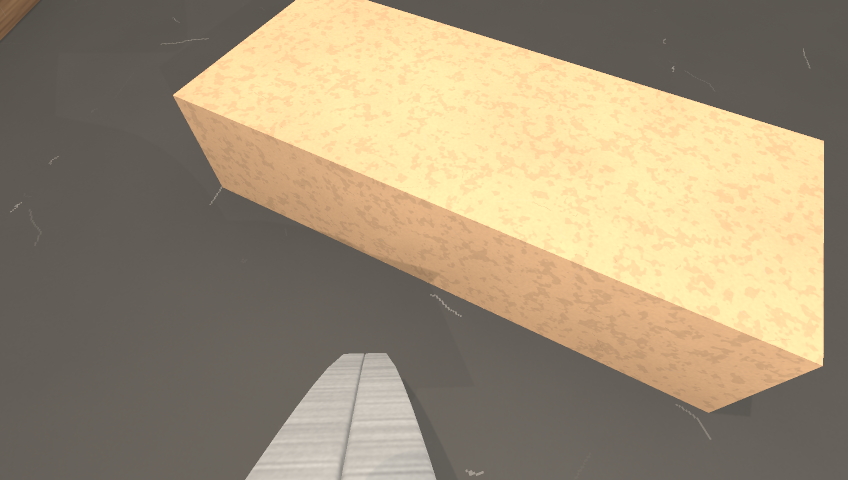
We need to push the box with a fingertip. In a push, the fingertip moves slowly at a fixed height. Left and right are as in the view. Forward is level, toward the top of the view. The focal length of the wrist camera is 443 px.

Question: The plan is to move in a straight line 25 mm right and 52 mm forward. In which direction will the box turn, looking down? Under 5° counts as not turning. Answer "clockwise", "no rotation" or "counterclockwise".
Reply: no rotation

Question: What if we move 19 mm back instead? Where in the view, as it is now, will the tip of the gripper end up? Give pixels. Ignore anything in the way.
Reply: (360, 465)

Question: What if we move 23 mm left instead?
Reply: (270, 377)

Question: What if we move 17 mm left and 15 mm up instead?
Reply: (279, 355)

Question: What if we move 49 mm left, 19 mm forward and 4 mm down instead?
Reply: (190, 308)
